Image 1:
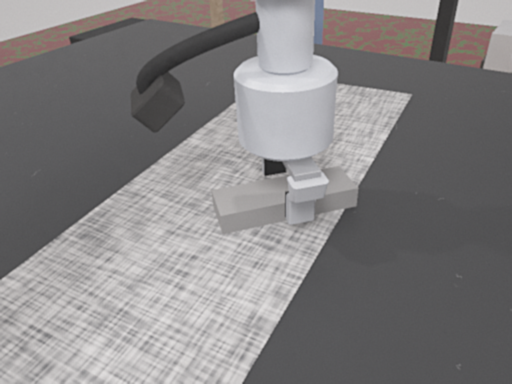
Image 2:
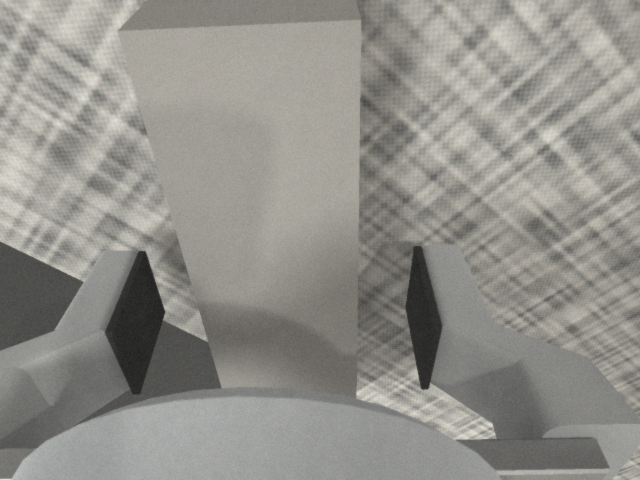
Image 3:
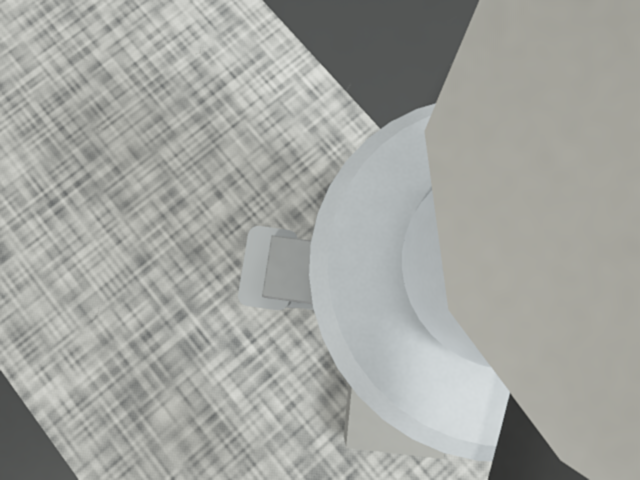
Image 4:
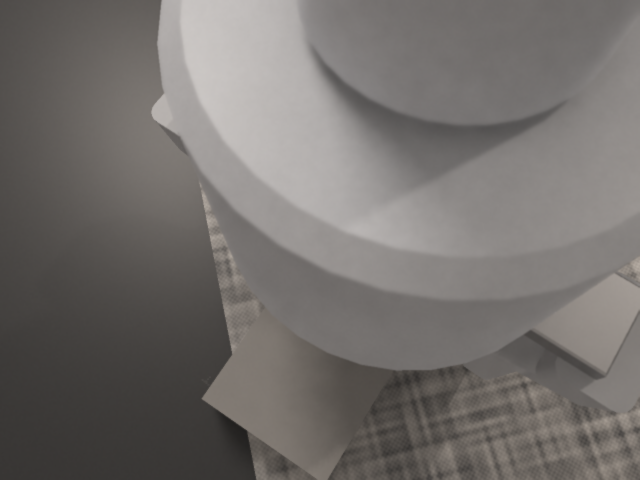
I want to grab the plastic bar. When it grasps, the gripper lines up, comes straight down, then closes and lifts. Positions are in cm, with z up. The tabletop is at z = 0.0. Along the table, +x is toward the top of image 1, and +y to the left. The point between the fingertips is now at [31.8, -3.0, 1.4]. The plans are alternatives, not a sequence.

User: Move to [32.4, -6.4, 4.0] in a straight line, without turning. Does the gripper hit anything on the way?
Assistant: No.

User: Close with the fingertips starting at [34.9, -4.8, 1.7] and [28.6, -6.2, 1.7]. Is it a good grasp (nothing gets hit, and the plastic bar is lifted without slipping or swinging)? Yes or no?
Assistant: Yes

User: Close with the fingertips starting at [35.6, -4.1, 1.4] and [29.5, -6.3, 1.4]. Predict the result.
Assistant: It's held firmly, and lifts cleanly.

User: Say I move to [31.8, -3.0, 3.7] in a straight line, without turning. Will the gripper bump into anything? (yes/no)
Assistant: no

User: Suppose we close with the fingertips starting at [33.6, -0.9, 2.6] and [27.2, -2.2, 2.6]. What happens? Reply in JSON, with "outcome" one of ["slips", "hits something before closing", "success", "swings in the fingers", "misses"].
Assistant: {"outcome": "misses"}

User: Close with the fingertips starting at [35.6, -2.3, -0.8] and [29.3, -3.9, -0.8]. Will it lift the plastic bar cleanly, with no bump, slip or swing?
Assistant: No

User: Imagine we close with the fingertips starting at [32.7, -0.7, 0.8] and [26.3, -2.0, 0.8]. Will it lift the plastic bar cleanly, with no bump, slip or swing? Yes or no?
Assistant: No

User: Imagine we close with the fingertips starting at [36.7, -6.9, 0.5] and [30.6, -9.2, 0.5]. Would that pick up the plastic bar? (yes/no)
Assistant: yes

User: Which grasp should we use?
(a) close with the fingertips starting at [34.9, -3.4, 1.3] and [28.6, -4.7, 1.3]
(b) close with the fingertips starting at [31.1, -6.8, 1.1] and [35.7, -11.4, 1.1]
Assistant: (a)

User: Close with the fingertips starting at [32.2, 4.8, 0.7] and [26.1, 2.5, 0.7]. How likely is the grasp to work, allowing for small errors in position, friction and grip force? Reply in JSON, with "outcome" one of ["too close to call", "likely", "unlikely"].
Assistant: {"outcome": "too close to call"}
